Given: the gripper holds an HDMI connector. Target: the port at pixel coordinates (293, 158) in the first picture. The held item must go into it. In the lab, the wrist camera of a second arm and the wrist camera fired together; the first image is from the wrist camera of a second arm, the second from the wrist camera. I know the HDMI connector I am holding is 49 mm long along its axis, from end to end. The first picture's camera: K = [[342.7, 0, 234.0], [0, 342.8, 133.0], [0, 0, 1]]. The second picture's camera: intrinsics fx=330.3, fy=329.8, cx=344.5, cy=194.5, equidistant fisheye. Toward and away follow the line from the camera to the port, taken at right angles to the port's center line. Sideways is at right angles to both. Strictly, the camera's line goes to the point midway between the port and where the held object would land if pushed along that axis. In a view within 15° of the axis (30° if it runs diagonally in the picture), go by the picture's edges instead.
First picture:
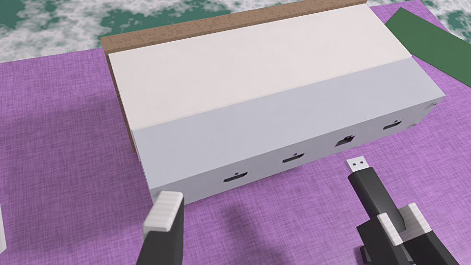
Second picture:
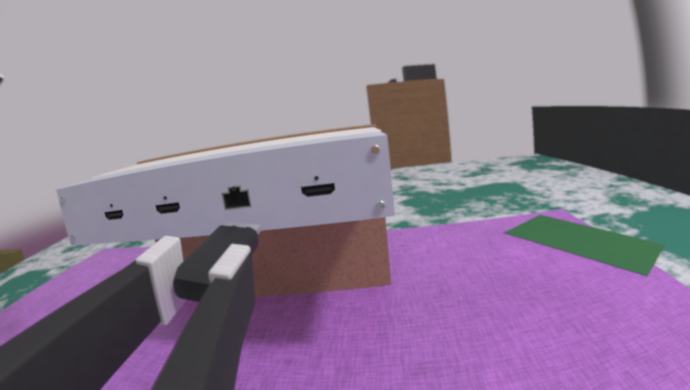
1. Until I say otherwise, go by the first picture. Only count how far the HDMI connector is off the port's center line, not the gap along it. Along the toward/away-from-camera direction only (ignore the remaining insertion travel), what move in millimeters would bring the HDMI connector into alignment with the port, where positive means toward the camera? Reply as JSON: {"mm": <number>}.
{"mm": 30}

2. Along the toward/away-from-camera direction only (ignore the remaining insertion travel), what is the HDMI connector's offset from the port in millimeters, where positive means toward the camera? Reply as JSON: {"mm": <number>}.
{"mm": -30}

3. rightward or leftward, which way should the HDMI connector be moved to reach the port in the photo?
leftward

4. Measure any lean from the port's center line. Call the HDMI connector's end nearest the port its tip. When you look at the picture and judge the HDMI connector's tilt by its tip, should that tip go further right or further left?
The tip should go further left.

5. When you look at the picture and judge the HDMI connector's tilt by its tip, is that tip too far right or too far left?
The tip is too far right.

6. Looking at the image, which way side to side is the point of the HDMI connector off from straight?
Right

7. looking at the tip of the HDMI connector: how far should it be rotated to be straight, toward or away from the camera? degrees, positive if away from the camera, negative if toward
+2°

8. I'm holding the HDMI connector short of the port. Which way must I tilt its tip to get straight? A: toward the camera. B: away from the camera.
B

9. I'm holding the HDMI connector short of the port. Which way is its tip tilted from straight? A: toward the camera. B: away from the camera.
A
